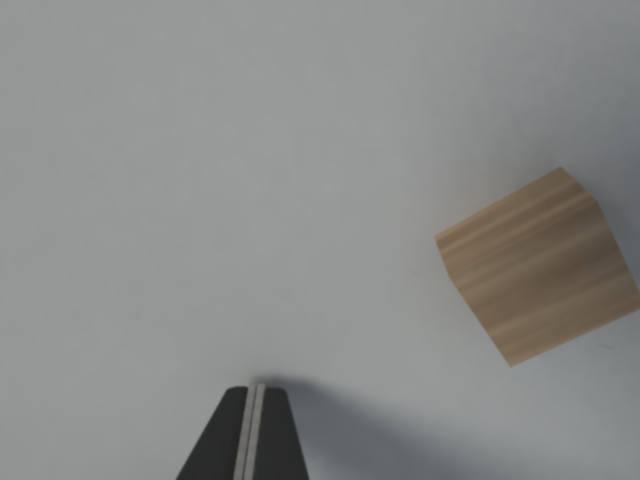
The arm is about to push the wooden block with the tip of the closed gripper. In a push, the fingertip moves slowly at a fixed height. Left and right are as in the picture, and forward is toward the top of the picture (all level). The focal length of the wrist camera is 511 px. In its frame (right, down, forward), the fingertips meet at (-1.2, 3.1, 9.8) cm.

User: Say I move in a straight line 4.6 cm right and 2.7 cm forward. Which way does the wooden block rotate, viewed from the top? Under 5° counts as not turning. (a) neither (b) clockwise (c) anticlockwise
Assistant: c

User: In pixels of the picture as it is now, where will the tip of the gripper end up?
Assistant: (526, 287)

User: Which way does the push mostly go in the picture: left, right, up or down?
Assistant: right

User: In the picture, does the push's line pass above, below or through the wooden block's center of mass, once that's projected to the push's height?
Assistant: Below it

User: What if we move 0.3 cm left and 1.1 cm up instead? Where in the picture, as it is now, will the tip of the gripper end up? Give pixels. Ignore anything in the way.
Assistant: (231, 450)
